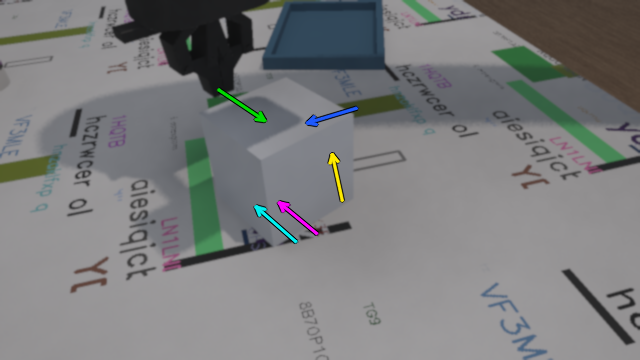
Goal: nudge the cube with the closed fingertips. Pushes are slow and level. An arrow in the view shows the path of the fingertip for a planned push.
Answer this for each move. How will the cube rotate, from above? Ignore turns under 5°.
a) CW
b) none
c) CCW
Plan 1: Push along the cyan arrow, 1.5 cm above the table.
a
